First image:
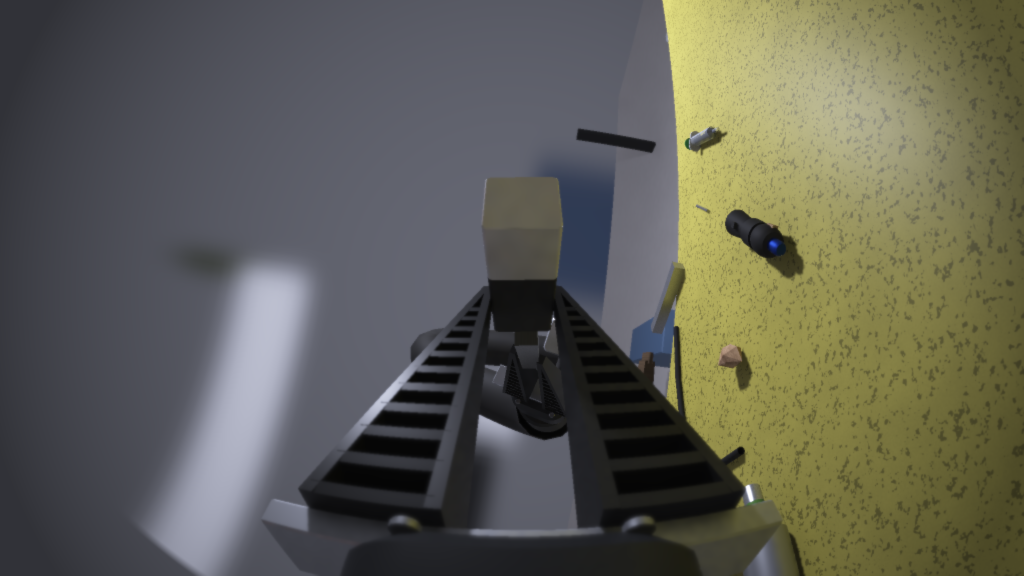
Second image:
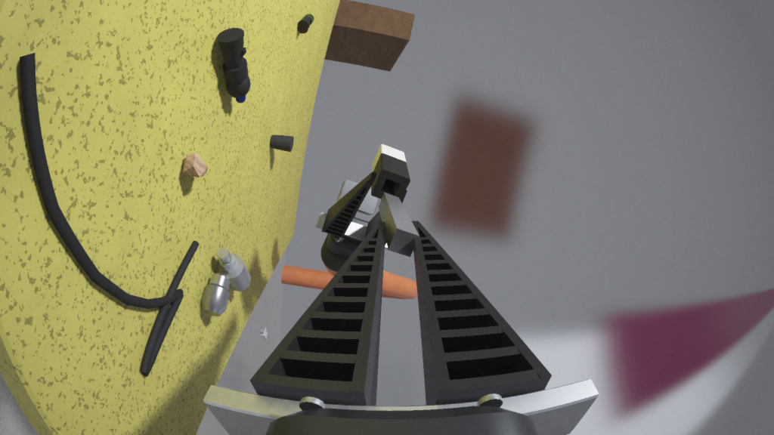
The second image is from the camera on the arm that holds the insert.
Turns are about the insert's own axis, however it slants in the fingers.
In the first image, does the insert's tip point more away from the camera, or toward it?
Toward
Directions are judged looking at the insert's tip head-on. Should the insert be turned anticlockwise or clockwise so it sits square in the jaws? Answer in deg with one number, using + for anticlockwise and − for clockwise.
-23
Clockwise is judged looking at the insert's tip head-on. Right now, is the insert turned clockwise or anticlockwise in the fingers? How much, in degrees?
Anticlockwise, 23°
